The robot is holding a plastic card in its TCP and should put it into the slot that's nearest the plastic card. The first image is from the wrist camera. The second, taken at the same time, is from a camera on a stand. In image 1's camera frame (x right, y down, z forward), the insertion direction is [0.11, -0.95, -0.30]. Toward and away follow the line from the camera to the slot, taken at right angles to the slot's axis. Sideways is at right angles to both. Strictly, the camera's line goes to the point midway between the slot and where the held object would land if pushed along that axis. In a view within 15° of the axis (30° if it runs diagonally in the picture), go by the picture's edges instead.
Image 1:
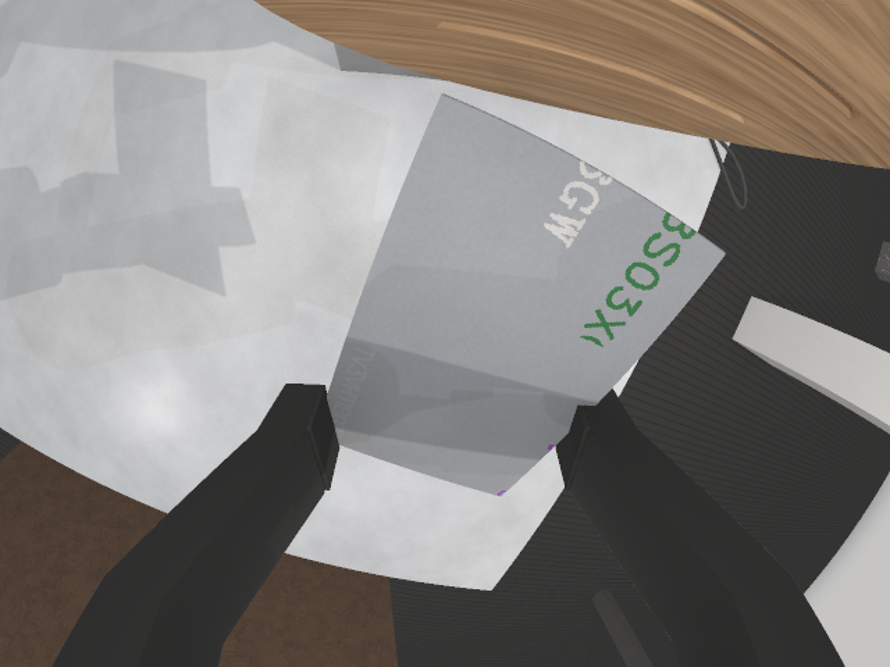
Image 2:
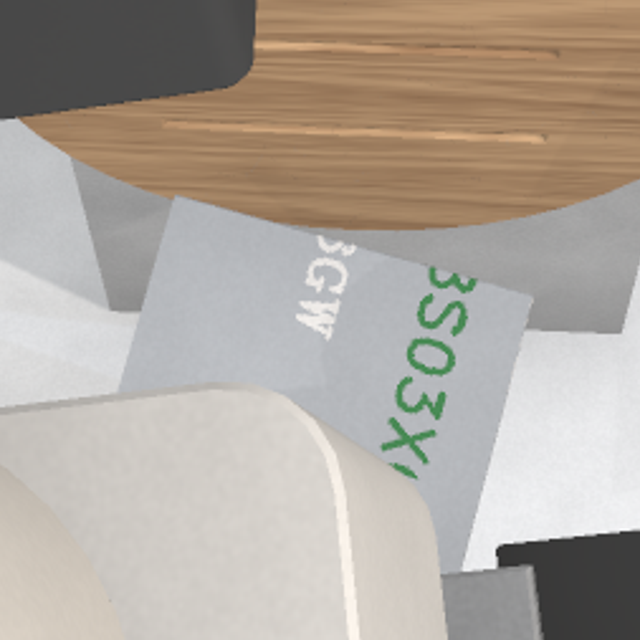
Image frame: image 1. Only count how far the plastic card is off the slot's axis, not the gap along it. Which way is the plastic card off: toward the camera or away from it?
Away from the camera, 2.8 mm.

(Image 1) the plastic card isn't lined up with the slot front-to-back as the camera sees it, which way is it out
back, away from the camera

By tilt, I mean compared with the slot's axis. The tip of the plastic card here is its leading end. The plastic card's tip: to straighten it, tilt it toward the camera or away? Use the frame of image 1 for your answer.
Away, by 14°.

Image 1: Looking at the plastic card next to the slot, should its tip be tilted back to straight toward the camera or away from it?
Its tip should be tilted back away from the camera.

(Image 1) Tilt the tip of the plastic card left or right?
Left

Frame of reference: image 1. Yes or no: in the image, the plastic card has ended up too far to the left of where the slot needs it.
Yes

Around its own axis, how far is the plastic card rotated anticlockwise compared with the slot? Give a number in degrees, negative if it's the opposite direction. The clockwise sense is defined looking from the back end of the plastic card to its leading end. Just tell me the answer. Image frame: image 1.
+10

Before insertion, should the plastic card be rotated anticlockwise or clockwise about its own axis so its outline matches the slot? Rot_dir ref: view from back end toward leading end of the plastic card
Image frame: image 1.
Clockwise
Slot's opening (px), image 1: [625, 69]
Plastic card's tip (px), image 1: [606, 174]
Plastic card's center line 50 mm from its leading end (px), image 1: [468, 386]
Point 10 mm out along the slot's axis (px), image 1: [620, 131]
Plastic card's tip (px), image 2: [349, 243]
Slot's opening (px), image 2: [353, 130]
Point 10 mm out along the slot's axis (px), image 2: [349, 192]
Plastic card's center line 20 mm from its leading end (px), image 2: [310, 382]
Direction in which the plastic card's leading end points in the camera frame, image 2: [0.27, -0.95, 0.14]
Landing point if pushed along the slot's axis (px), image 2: [354, 141]
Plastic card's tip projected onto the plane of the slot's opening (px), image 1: [615, 74]
